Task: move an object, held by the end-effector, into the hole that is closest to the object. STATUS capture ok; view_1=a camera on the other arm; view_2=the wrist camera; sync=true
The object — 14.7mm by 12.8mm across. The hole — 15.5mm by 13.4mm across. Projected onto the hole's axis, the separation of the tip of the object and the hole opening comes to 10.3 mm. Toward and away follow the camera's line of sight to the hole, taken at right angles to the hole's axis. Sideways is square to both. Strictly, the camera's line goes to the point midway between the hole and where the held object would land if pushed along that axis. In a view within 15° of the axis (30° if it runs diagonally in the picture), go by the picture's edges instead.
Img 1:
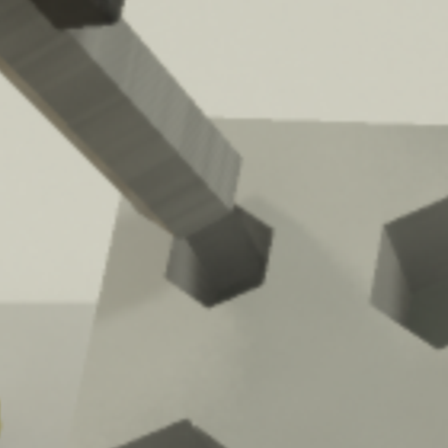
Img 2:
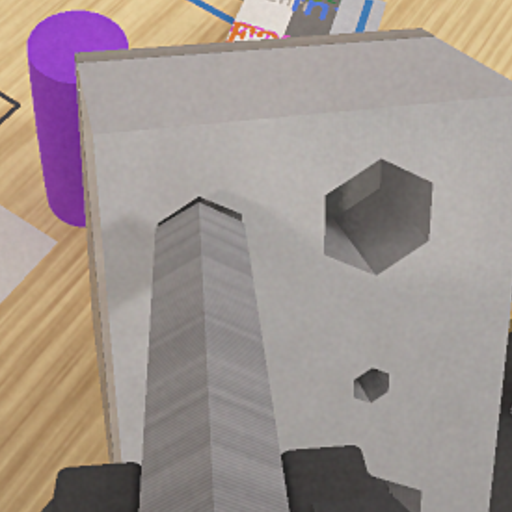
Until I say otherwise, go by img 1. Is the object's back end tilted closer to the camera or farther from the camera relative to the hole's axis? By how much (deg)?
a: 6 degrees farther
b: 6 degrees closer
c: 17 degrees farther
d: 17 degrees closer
a
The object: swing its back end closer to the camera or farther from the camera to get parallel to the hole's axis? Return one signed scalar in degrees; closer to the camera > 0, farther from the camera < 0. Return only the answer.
+6
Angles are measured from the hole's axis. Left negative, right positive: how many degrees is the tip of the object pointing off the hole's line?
7°
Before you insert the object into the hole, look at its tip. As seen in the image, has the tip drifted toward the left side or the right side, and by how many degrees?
The right side, 7 degrees
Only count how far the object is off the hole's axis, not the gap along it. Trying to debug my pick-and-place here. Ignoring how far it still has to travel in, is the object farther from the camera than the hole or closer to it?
Farther
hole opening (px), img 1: [219, 254]
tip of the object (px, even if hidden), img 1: [193, 188]
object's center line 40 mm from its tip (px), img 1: [46, 29]
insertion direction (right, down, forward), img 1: [0.36, 0.30, 0.88]
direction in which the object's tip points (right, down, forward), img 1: [0.50, 0.33, 0.80]
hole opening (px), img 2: [200, 240]
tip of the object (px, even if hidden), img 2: [201, 246]
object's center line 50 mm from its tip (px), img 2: [212, 486]
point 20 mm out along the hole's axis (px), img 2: [226, 304]
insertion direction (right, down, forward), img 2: [-0.26, -0.36, 0.90]
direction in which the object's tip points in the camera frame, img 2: [-0.10, -0.37, 0.93]
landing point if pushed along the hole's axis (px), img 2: [189, 216]
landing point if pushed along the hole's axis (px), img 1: [213, 222]
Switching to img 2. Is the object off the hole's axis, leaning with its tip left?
no
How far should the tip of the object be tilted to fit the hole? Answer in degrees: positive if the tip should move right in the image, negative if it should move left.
-9°
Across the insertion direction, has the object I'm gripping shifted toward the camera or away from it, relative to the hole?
It has shifted toward the camera.
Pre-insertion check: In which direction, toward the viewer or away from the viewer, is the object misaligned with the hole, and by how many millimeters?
Toward the viewer, 5 mm
